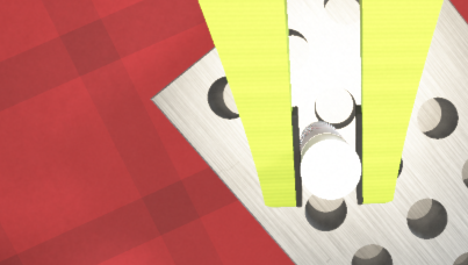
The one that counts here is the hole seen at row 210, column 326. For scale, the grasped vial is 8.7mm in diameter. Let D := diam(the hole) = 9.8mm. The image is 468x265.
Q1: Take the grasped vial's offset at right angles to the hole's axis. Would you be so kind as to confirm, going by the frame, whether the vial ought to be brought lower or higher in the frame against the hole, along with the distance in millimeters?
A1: Lower, 16.8 mm
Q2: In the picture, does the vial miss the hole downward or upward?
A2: It misses upward in the picture.
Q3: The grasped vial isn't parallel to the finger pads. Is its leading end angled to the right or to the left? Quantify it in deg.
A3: 2 degrees left
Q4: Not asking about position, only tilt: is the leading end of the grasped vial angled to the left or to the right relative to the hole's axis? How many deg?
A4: 2 degrees left
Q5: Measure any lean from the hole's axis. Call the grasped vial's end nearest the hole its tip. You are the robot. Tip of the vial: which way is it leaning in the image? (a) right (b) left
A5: b
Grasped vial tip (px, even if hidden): (319, 140)
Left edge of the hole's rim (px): (304, 211)
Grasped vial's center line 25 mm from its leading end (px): (323, 149)
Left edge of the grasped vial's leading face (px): (301, 140)
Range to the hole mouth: 17.5 cm
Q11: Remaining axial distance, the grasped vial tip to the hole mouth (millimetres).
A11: Unclear when looking along the axis: probably 0 to 17 mm. A side view would help.
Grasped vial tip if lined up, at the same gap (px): (326, 214)
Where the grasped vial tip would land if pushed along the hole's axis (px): (319, 138)
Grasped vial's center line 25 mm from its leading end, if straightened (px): (318, 150)
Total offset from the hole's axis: 16.8 mm
